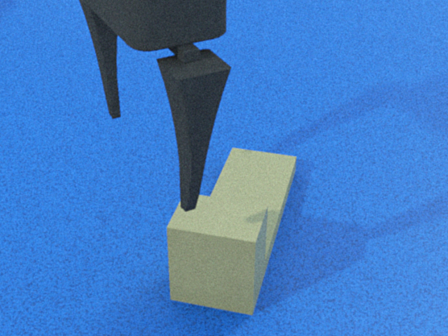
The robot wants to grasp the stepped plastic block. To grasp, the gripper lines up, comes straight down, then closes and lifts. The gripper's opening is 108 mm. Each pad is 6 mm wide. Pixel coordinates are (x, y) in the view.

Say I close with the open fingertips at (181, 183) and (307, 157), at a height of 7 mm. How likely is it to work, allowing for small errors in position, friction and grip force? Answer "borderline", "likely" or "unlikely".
borderline
